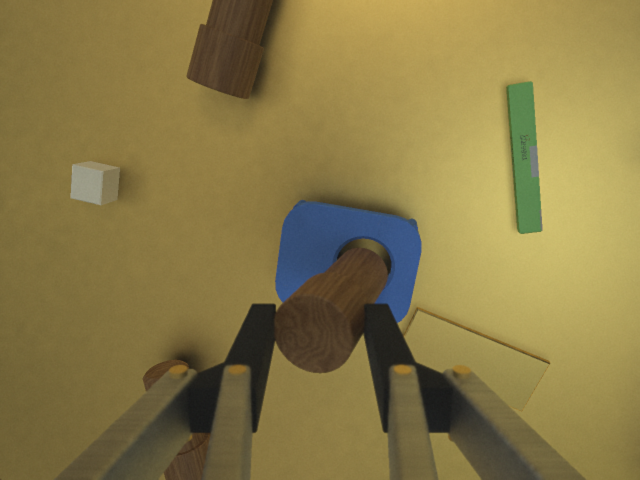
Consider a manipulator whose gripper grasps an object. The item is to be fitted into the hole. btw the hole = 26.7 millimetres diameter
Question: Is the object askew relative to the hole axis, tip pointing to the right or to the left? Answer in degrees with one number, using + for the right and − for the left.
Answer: 11
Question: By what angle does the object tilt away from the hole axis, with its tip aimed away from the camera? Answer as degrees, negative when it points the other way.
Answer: -3
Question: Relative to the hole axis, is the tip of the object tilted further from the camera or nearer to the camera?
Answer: nearer
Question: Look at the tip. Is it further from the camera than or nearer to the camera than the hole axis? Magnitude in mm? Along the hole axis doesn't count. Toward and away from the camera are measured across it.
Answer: 1 mm further
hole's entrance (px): [363, 266]
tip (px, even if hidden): [362, 271]
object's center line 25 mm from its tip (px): [347, 290]
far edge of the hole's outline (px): [358, 292]
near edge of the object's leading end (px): [366, 251]
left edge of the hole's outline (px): [336, 260]
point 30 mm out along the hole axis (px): [359, 288]
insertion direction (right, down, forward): [0.14, -0.25, 0.96]
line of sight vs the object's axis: 24 degrees
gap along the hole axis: 5 mm
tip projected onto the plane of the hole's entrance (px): [363, 268]
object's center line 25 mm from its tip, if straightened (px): [358, 290]
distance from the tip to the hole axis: 1 mm
